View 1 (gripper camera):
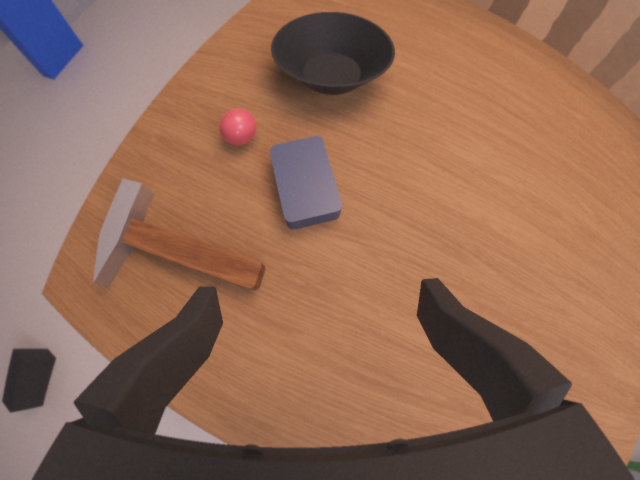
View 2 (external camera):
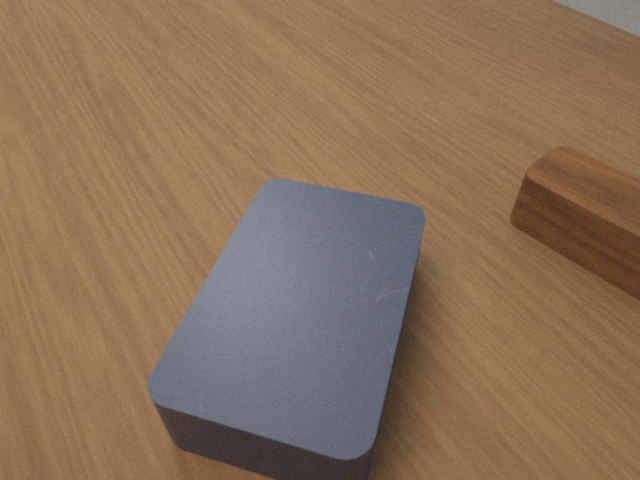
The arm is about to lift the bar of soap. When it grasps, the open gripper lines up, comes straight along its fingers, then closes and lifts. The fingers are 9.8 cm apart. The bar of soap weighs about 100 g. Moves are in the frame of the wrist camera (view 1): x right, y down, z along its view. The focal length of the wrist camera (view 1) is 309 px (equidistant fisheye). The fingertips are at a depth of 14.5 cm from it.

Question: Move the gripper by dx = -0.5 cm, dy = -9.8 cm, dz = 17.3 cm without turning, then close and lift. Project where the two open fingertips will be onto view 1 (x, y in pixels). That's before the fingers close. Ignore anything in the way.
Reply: [268, 178] and [361, 174]

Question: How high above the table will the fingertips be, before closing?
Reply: 0.9 cm

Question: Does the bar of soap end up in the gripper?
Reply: Yes.

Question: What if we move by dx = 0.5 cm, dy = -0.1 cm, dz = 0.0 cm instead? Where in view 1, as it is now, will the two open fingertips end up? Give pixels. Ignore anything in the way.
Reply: [230, 305] and [429, 296]

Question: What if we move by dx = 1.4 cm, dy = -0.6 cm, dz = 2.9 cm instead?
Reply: [257, 286] and [426, 278]

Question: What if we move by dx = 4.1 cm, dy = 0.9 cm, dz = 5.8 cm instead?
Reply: [307, 302] and [447, 294]

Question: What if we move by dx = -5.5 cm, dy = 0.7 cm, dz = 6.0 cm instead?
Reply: [175, 294] and [311, 293]
